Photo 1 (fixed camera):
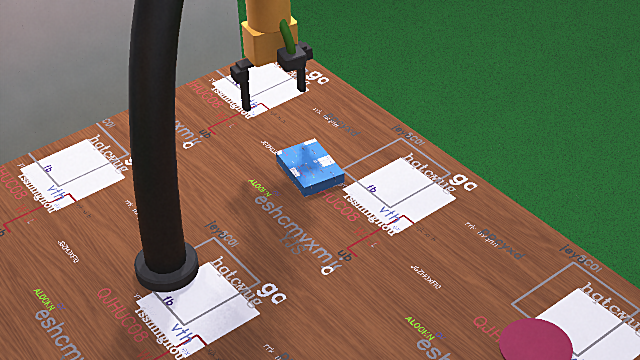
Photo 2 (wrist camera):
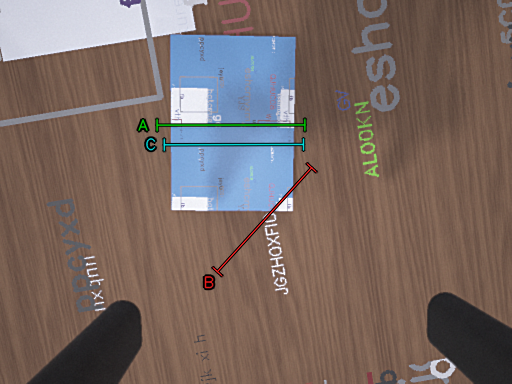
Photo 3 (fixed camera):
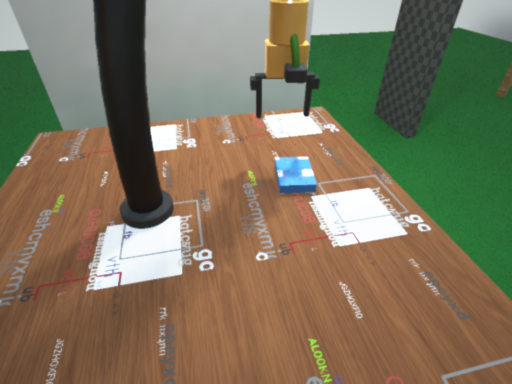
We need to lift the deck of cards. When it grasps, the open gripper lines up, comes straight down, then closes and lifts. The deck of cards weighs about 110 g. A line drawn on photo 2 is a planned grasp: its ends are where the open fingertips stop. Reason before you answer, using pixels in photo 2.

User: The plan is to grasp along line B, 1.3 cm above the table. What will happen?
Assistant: Open fingertips: (217, 271) and (311, 167)
Way in: clear.
The fingers overlap it by 0.7 cm from their tips.
They meet a corner or a slope.
That's too steep for friction to hold.
Answer: It slips out as the fingers close.
